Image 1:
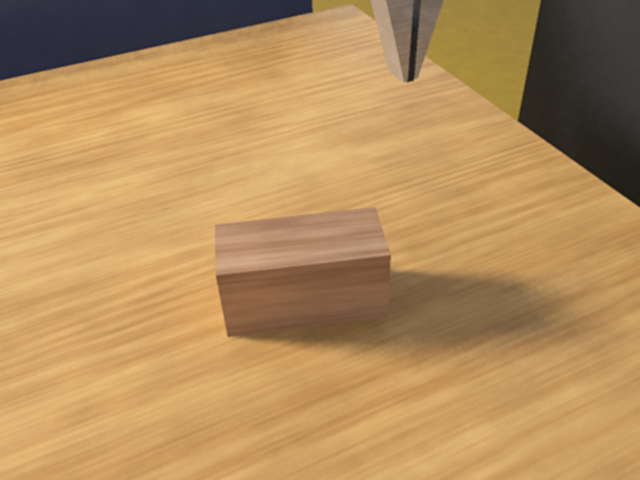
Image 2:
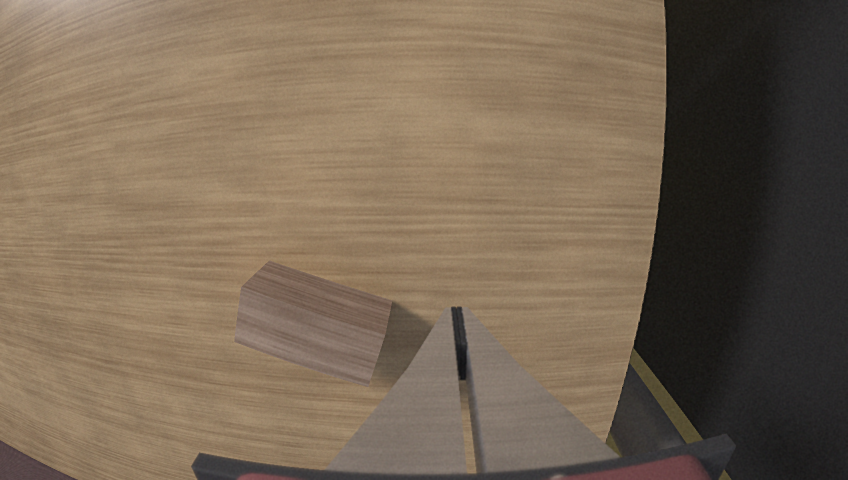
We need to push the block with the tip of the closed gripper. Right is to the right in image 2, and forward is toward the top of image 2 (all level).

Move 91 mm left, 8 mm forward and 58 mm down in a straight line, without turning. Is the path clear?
Yes
